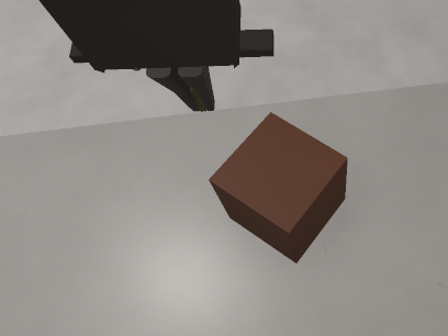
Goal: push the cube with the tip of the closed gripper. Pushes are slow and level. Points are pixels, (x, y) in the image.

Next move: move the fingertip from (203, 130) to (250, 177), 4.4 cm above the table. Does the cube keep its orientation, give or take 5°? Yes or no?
No
